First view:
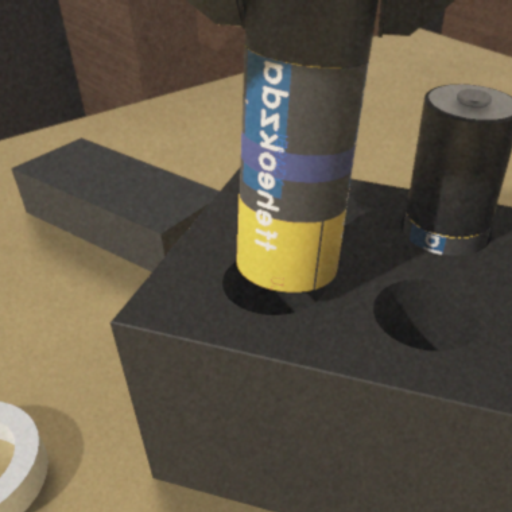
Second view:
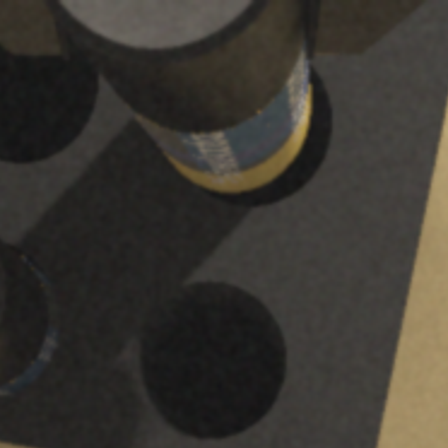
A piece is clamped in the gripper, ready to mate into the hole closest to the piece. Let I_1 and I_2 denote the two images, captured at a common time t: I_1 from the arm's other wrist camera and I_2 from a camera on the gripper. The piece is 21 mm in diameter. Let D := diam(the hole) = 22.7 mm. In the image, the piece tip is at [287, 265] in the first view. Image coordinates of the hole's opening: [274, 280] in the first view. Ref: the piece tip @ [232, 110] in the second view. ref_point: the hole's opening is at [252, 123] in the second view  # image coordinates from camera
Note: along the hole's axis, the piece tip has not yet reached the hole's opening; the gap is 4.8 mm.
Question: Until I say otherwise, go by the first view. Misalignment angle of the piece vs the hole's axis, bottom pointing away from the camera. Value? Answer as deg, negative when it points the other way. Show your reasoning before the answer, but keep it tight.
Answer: Bottom at [287, 265]
30 mm back along its center line: [300, 123]
If it were straight, that would be at [287, 128]
The difference has a component of 6.0 px away from the camera
At about 2.38 px/mm, that's 6.0 / 2.38 = 2.5 mm
Its upper end leans asin(2.5 / 30) = 5° that way, so its bottom points toward the camera
So: -5

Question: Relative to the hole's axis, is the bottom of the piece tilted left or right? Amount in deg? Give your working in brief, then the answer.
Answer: Bottom at [287, 265]
30 mm back along its center line: [300, 123]
If it were straight, that would be at [287, 128]
The difference has a component of 13.6 px right
At about 5.61 px/mm, that's 13.6 / 5.61 = 2.4 mm
Its upper end leans asin(2.4 / 30) = 5° that way, so its bottom points left
So: 5° left

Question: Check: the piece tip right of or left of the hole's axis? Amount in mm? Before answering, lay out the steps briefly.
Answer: Bottom at [287, 265], hole at [274, 280]
Gap along the axis ≈ 4.8 mm
Pushed straight in, it lands at [287, 282]
Its miss has a component of 12.5 px right
Scale that way ≈ 4.62 px/mm
Offset = 12.5 / 4.62 = 2.7 mm
So: 2.7 mm right
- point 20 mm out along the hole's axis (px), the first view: [273, 199]
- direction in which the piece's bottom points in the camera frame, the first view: [-0.12, 0.79, 0.60]
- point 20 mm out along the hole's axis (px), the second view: [253, 74]
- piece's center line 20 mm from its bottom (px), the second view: [219, 74]
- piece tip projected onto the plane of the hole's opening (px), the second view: [232, 121]

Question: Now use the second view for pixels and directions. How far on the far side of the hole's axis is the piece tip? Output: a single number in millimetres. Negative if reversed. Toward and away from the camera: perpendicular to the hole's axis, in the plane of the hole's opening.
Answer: +0.3
